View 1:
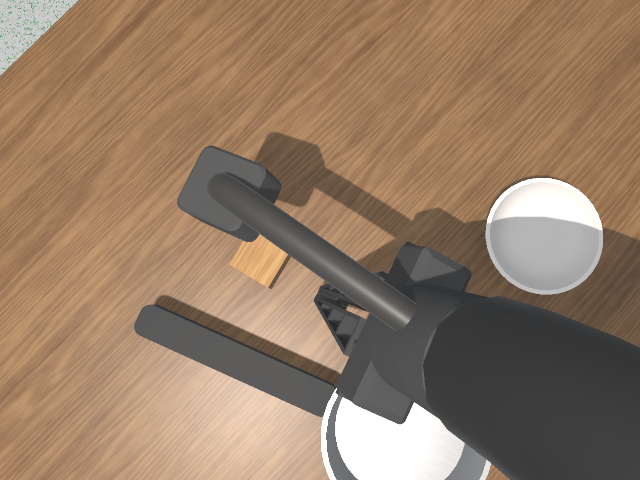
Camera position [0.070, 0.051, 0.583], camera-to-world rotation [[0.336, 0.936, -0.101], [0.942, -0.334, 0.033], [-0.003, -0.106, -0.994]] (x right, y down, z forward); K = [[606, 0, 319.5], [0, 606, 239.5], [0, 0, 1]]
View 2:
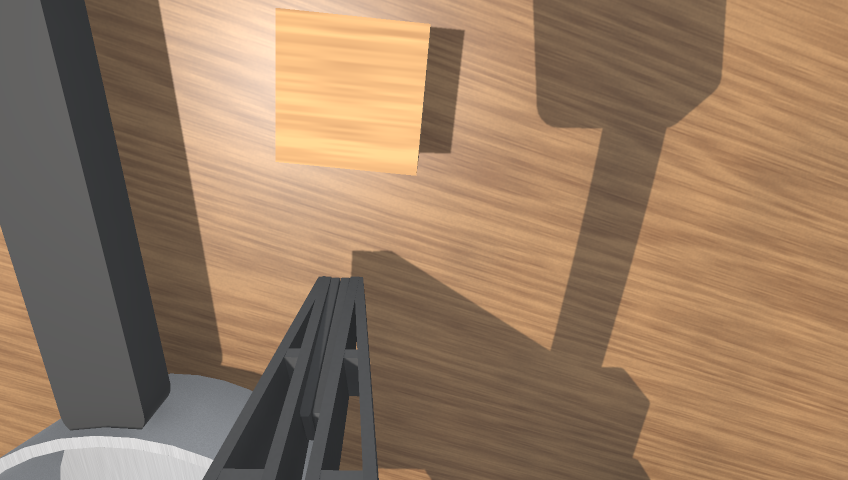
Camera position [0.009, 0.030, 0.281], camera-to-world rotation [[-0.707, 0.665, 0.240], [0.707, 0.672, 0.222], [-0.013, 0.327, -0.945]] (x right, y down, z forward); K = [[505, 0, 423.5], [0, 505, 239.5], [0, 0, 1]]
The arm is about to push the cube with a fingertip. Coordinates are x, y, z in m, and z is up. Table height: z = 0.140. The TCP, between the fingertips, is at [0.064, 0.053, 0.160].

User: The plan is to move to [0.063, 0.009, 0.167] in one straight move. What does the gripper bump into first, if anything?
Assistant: Nothing
